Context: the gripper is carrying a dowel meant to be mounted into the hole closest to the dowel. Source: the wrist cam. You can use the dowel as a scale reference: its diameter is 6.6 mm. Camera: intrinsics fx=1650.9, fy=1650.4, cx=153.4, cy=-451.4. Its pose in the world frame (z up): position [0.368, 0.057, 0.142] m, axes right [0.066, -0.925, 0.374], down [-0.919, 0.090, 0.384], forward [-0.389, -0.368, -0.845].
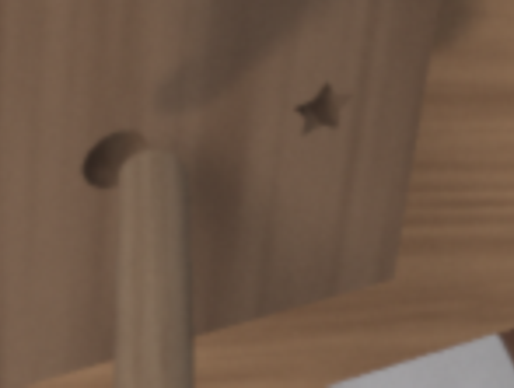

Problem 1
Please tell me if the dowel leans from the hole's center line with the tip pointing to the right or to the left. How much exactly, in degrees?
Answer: Right, 20 degrees
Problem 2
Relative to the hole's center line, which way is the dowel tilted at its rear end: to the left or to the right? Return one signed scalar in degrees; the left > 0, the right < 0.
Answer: +20
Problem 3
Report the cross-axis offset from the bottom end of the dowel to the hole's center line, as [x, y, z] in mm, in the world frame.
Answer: [-4.1, 0.8, 0.0]
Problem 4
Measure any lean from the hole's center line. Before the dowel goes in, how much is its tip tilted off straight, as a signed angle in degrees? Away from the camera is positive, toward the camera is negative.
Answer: +10°
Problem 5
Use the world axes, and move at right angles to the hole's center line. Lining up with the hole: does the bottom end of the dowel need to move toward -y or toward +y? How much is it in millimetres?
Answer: +y, 0.8 mm
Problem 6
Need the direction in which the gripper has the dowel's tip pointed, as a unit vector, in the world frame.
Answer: [-0.01, -0.38, -0.93]
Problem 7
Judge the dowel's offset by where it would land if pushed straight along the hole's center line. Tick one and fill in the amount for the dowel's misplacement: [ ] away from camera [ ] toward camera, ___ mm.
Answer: Toward camera, 3.4 mm
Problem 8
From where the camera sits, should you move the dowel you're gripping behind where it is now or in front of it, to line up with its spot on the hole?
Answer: Behind
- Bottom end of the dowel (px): (153, 177)
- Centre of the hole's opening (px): (116, 159)
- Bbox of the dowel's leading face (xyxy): [118, 150, 188, 205]
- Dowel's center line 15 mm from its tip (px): (153, 306)
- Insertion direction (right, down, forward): [-0.37, -0.38, 0.84]
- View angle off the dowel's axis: 43 degrees
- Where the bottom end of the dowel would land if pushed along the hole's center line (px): (126, 125)
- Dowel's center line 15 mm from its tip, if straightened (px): (218, 300)
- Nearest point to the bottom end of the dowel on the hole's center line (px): (143, 213)
